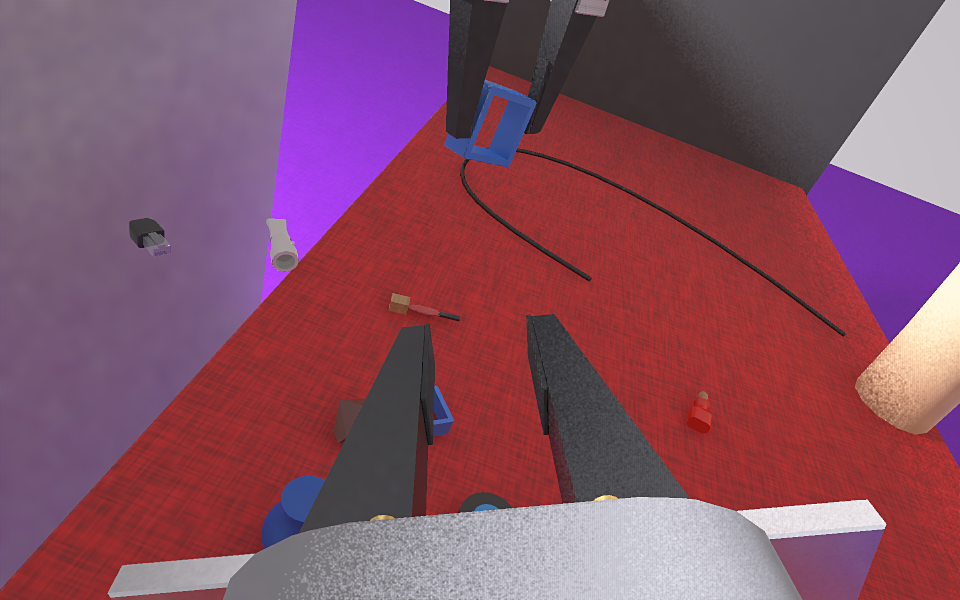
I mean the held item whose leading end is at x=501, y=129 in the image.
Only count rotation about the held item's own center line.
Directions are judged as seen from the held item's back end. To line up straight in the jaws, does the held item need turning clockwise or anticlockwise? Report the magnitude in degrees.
13 degrees clockwise
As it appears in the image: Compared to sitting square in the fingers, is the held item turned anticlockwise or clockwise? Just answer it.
clockwise
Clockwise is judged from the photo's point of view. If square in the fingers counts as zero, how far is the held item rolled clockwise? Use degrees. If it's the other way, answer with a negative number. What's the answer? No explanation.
13
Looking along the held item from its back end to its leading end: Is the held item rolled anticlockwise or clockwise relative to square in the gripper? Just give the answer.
anticlockwise
